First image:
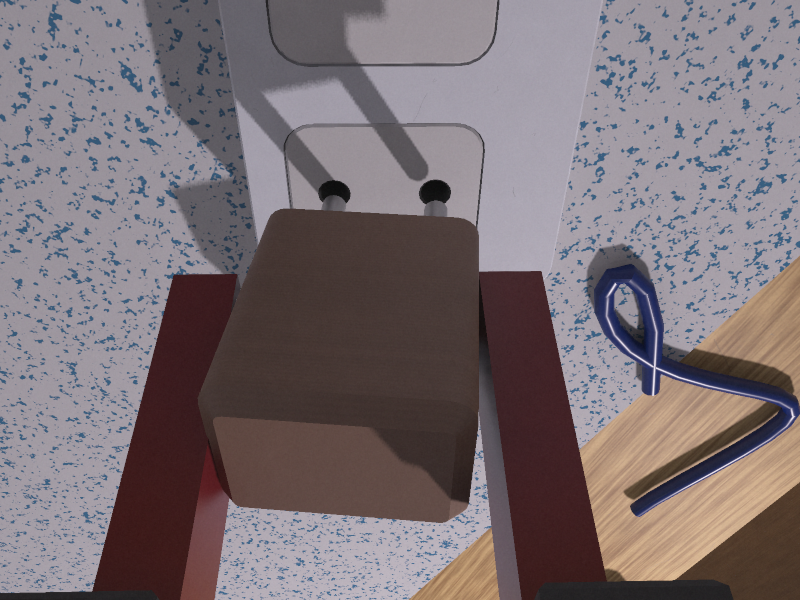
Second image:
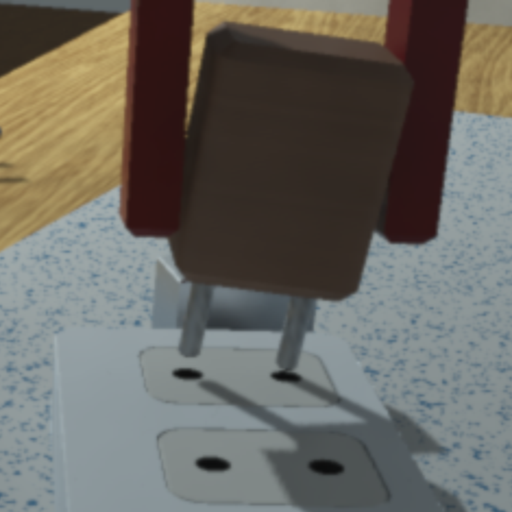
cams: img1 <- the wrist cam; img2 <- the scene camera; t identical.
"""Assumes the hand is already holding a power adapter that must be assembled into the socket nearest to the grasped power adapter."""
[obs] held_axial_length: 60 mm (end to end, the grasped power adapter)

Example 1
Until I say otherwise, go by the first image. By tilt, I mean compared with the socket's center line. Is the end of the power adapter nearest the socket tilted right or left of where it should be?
right
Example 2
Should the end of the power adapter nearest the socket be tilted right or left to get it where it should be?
left
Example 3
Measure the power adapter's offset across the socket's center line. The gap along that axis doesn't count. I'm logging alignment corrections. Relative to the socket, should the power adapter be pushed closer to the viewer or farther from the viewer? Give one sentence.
It should be pushed closer to the viewer.
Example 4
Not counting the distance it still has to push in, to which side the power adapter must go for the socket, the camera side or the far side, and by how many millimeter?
To the camera side, 1.1 mm.
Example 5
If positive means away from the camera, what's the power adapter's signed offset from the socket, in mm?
+1.1 mm
